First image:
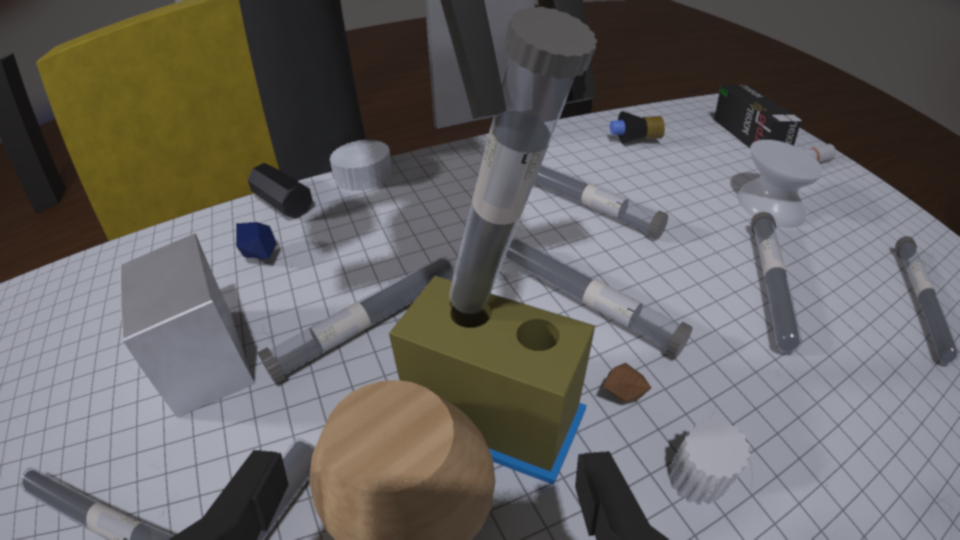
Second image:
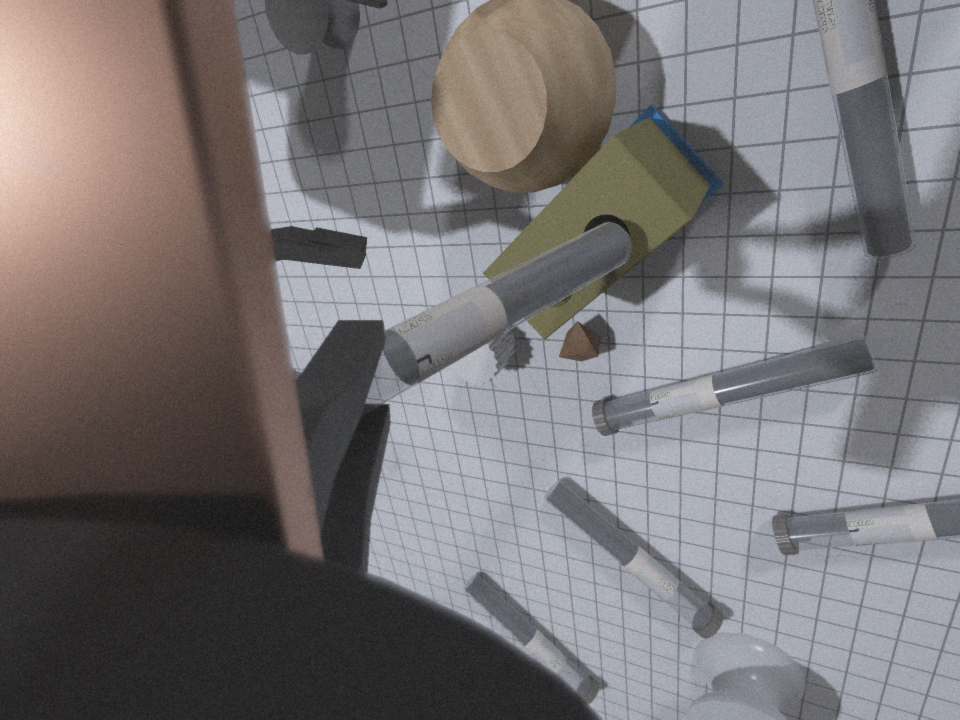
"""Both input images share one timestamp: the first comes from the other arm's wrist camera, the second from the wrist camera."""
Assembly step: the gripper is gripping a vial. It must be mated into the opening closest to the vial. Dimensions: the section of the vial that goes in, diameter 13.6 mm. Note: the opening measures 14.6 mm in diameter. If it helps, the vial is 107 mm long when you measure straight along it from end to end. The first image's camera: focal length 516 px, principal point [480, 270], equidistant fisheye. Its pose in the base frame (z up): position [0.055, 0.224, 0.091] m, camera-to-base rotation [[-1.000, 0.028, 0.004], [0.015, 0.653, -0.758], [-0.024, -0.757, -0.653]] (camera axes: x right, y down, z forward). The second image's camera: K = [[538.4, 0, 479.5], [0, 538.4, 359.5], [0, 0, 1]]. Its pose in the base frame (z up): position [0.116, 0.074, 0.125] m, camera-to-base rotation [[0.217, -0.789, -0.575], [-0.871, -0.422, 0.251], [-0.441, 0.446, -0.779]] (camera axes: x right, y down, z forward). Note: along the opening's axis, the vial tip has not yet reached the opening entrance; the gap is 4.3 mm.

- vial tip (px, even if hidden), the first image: [468, 297]
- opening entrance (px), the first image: [471, 312]
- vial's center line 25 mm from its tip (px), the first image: [480, 259]
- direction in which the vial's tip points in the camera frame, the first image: [-0.17, 0.51, 0.84]
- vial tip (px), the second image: [613, 243]
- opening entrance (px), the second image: [606, 238]
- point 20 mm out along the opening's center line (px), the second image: [587, 257]
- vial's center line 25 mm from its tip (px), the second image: [560, 272]
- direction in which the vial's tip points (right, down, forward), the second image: [0.72, -0.43, 0.54]
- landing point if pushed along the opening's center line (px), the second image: [617, 239]
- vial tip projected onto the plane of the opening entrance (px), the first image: [468, 306]
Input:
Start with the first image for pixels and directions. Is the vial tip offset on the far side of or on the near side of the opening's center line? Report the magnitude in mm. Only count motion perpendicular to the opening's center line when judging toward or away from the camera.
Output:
far side, 3.3 mm
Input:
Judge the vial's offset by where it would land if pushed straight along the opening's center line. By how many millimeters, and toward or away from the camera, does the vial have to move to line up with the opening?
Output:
3.3 mm toward the camera.
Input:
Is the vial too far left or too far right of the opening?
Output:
left
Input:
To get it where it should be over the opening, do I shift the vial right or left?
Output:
right
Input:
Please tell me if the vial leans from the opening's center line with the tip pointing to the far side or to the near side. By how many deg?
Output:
far side, 18.8 degrees
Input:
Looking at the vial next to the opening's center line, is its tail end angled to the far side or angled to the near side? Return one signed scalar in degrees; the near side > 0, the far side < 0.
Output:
18.8
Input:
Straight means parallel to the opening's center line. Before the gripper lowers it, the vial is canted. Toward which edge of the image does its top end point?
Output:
Right
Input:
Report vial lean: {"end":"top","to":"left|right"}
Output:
{"end":"top","to":"right"}
